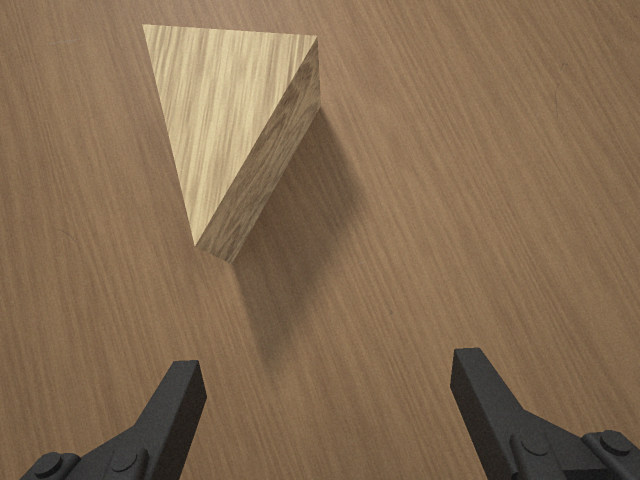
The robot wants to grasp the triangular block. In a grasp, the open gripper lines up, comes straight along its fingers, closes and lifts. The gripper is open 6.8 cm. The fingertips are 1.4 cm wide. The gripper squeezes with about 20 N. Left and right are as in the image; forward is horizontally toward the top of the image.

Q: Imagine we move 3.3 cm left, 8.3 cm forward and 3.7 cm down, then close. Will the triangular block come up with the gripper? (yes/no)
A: yes

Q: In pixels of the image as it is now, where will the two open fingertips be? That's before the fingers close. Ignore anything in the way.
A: [162, 152] and [328, 143]

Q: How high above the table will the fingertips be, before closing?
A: 1.3 cm

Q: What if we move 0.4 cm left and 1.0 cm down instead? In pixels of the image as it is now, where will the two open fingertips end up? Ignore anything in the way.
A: [201, 373] and [429, 364]

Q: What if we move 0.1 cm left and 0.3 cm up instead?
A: [195, 381] and [450, 370]

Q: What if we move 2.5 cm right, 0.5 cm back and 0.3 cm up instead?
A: [293, 402] and [555, 392]
